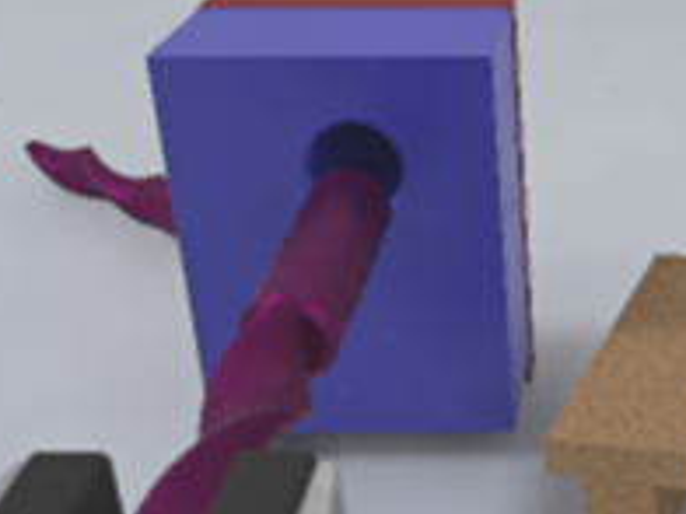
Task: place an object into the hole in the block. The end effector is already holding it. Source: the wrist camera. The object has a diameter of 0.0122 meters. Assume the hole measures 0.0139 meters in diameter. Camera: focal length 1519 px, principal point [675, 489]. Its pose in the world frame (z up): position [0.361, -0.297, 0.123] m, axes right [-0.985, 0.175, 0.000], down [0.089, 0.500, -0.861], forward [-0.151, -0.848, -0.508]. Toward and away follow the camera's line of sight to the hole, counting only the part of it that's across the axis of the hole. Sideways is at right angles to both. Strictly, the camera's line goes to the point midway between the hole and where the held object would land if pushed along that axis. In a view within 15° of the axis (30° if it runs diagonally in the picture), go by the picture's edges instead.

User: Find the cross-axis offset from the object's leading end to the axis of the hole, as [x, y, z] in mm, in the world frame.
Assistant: [0.0, 0.0, 3.5]
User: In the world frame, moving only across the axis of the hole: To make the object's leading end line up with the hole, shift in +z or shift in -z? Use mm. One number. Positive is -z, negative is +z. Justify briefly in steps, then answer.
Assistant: Move right ≈ -1.8 mm, along [-0.84, 0.14, -0.52]
Move away from the camera ≈ -2.9 mm, along [0.51, -0.09, -0.85]
z: -1.8 × -0.52 + -2.9 × -0.85 = 3.4 mm
Answer: -3.4
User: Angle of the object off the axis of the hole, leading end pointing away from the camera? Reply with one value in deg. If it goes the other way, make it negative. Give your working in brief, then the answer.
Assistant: If it were straight, the object would be seen about 23° from end-on
It's seen about 25° from end-on
Its tail end leans 25 - 23 = 2° away from the camera, so its leading end points toward the camera
Answer: -2
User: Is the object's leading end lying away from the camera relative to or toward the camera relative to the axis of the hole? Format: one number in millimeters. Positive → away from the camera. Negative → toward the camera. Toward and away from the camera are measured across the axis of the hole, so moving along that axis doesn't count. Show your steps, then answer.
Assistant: Leading end at [351, 205], hole at [355, 170]
Gap along the axis ≈ 5.4 mm
Pushed straight in, it lands at [358, 192]
Its miss has a component of 18.4 px away from the camera
Scale that way ≈ 6.25 px/mm
Offset = 18.4 / 6.25 = 2.9 mm
Answer: 2.9
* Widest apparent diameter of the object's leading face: 69 px
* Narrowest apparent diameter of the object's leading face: 60 px
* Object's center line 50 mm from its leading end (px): [275, 365]
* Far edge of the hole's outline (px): [335, 208]
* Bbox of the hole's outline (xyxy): [308, 124, 402, 214]
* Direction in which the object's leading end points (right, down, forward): [0.00, -0.54, 0.84]
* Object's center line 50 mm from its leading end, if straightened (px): [276, 352]
